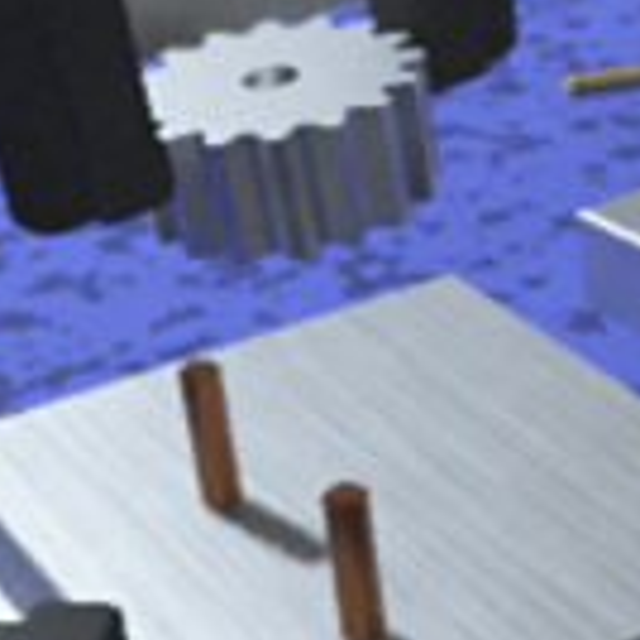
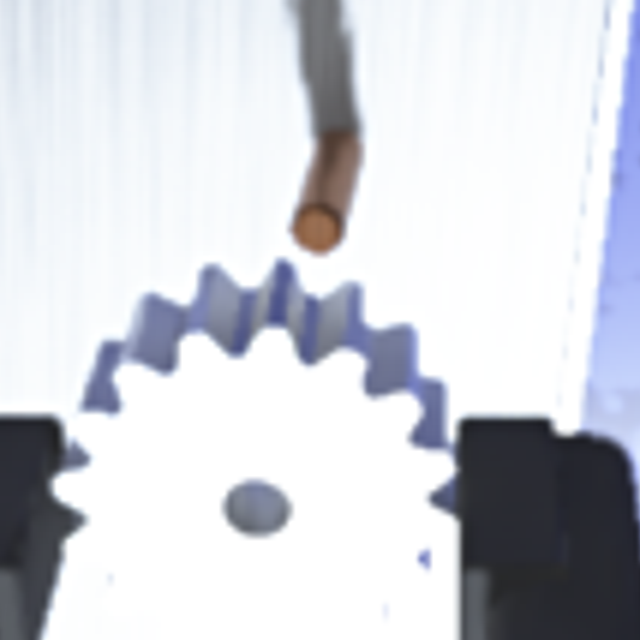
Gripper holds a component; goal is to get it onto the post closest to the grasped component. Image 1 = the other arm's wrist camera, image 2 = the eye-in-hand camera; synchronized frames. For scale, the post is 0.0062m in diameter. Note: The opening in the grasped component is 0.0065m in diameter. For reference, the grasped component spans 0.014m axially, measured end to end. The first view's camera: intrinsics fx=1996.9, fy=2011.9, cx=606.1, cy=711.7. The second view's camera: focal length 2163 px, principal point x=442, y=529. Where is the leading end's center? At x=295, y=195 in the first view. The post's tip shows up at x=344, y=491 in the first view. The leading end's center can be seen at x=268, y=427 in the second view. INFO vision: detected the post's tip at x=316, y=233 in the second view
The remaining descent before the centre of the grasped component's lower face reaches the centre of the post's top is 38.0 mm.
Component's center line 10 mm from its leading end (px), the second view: x=260, y=485
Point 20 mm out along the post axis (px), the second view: x=292, y=320
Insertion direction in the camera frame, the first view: [0.04, 0.80, 0.60]
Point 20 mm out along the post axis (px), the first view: x=323, y=344

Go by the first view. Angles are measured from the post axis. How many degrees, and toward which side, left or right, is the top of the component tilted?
3 degrees, left
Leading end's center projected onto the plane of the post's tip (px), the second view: x=317, y=247
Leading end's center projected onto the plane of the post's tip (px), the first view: x=337, y=486
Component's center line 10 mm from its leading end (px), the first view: x=277, y=111

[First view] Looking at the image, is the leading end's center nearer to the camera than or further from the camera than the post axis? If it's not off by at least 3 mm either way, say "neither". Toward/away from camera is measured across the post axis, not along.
neither

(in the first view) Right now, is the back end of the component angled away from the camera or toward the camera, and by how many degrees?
Toward the camera, 2 degrees

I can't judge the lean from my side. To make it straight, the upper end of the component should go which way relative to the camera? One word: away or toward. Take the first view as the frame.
away

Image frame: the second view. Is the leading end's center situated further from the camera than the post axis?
Yes

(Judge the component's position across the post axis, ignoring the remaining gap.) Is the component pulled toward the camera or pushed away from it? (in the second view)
pushed
